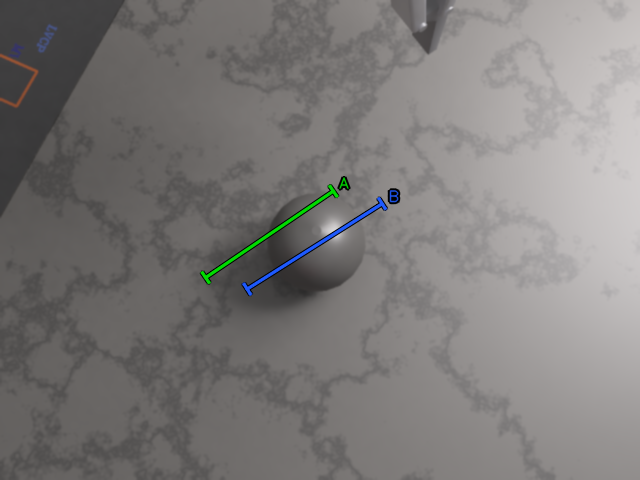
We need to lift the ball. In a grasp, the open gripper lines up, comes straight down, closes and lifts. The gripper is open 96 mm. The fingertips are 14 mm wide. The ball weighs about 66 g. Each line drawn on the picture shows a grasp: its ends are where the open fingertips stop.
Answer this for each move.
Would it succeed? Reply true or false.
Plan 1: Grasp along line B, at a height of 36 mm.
true
